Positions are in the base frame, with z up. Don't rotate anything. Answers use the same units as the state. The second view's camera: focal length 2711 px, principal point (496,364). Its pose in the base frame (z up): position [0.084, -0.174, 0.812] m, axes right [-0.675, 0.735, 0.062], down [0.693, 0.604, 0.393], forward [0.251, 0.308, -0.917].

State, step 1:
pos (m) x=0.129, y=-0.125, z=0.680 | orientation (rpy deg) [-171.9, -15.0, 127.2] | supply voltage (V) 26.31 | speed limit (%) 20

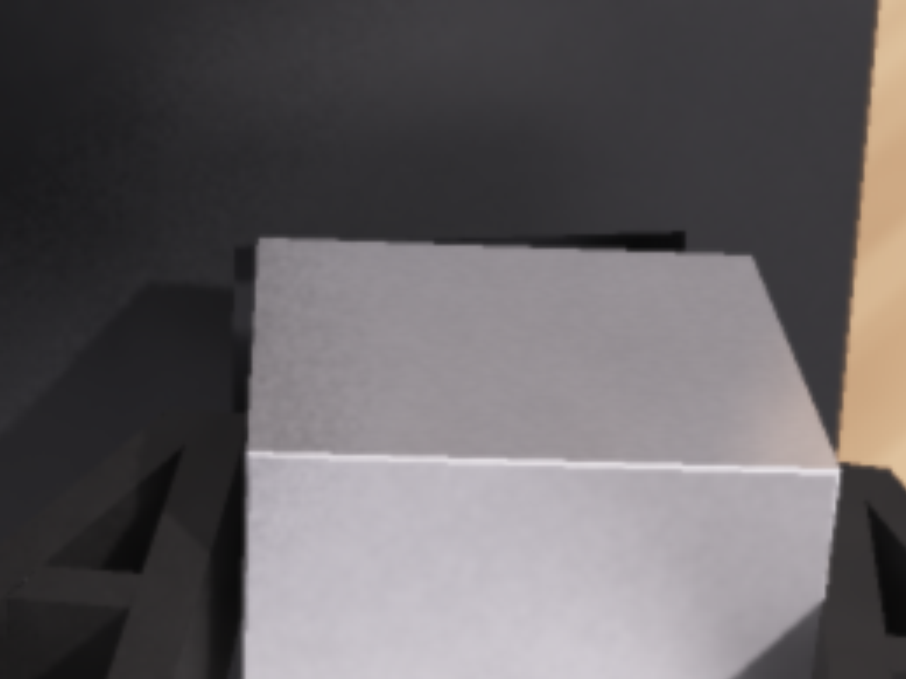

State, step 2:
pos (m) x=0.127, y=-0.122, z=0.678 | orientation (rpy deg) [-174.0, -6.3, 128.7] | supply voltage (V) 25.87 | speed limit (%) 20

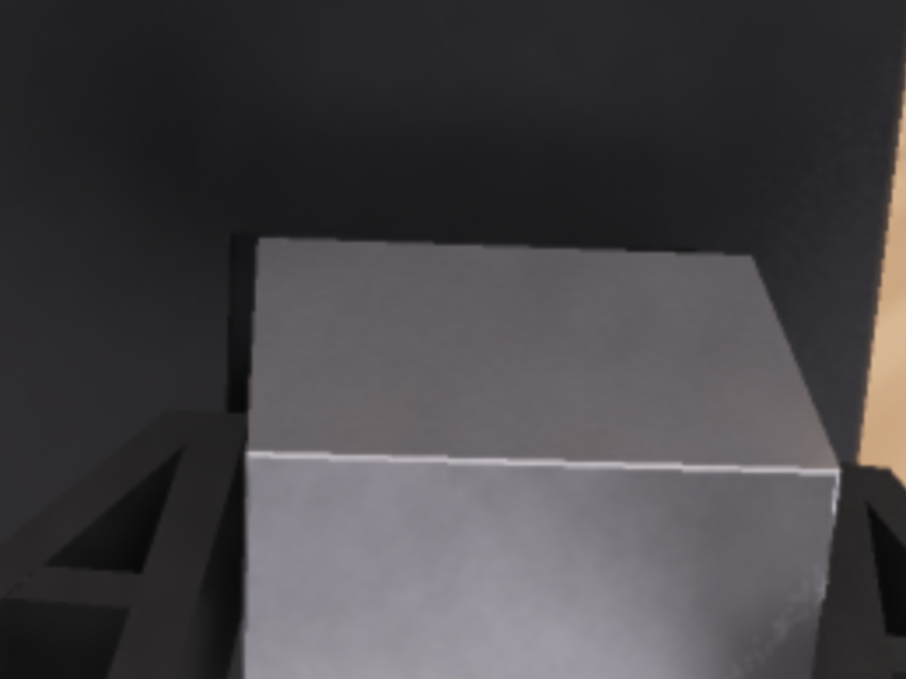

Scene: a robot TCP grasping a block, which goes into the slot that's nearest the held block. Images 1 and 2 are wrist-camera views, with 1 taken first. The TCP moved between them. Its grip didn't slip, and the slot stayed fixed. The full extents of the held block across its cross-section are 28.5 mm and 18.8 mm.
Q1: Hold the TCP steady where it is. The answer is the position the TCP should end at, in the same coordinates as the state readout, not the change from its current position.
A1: x=0.127, y=-0.122, z=0.678
